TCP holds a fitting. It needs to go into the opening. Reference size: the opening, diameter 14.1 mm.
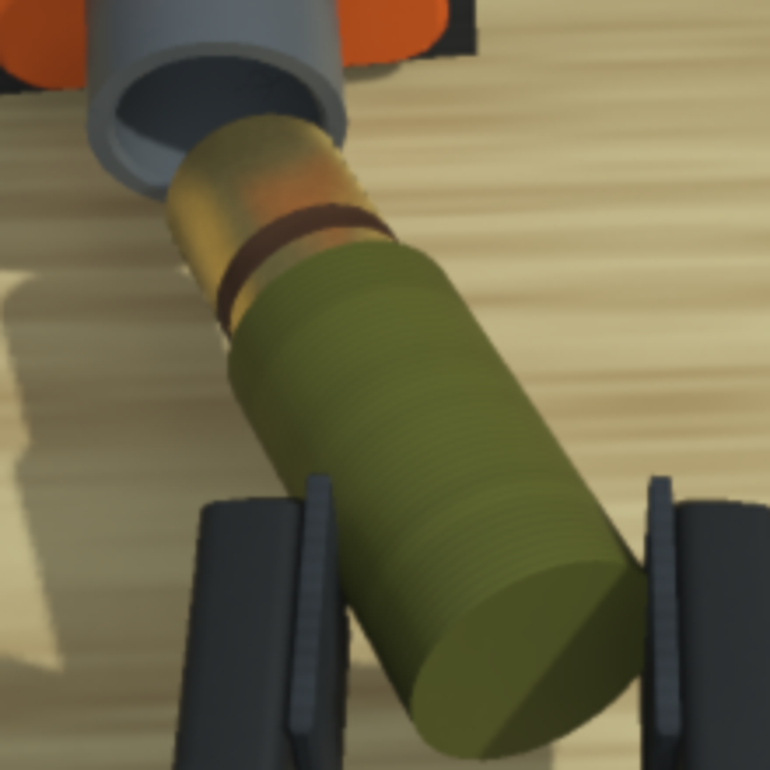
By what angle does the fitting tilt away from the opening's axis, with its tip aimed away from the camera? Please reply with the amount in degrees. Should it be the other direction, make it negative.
+13.6

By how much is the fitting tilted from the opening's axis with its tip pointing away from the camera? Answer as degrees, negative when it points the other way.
+13.6

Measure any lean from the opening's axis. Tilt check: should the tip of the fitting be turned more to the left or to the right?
right

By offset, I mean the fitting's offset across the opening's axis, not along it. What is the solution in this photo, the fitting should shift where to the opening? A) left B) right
A

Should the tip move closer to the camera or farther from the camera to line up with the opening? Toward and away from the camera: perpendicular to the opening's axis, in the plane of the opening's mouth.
closer

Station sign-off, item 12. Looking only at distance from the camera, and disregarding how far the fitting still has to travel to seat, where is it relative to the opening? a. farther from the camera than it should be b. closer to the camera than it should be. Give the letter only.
a
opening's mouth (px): (218,129)
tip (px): (252,189)
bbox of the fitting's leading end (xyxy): [167, 114, 335, 260]
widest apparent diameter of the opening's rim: 206 px
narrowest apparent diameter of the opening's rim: 132 px
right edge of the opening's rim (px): (320,126)
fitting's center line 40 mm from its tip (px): (493,586)
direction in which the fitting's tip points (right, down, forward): [-0.44, -0.65, 0.62]
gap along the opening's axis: 4.3 mm
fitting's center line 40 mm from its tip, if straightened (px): (283,716)
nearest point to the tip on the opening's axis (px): (220,177)
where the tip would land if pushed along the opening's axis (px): (249,141)
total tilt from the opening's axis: 22.4°
